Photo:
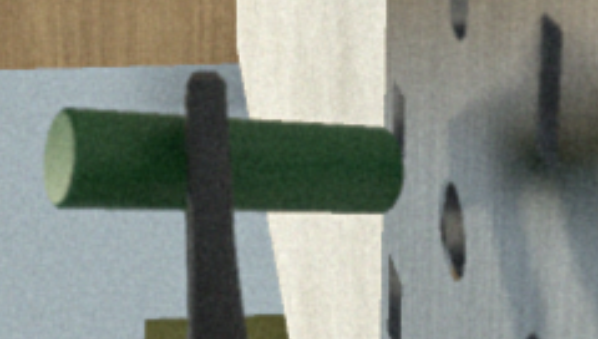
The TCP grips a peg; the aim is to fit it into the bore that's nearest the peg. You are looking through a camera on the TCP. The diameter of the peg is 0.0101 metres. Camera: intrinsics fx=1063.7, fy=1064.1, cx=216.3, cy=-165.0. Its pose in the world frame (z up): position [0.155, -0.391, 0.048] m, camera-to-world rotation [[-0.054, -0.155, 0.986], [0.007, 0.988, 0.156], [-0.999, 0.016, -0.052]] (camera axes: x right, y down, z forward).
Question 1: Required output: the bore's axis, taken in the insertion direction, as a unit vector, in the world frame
[0.00, 0.00, -1.00]
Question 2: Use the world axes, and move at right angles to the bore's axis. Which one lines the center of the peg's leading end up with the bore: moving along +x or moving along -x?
-x
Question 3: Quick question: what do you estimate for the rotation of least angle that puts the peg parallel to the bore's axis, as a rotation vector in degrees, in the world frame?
[-14, 21, 0]
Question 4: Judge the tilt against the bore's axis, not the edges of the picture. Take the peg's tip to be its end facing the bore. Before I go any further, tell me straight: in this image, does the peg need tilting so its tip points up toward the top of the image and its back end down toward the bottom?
Yes
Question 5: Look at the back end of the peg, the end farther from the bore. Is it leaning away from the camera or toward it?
Toward it
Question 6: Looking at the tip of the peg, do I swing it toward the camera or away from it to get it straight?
Toward
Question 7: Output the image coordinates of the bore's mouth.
[451, 228]
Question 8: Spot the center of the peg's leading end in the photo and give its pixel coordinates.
[381, 169]
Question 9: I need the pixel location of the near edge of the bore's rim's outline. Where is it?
[463, 229]
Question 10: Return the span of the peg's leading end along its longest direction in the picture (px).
79
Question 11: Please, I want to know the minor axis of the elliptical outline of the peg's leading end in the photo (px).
45
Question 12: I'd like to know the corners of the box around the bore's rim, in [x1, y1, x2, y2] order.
[440, 181, 464, 277]
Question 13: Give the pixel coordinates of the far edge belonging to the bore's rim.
[440, 228]
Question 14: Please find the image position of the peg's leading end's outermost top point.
[379, 130]
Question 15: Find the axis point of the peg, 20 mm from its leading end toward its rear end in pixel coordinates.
[235, 164]
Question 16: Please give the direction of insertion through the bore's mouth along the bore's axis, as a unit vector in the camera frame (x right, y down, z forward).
[1.00, -0.02, 0.05]
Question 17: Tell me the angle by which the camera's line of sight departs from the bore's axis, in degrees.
76
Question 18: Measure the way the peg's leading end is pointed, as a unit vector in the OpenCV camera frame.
[0.88, 0.17, 0.43]
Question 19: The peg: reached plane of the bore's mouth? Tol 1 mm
No
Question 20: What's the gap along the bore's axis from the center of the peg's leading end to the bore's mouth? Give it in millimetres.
7 mm
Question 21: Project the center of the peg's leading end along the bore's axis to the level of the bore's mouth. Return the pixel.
[443, 167]
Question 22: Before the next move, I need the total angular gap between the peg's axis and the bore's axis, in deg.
25
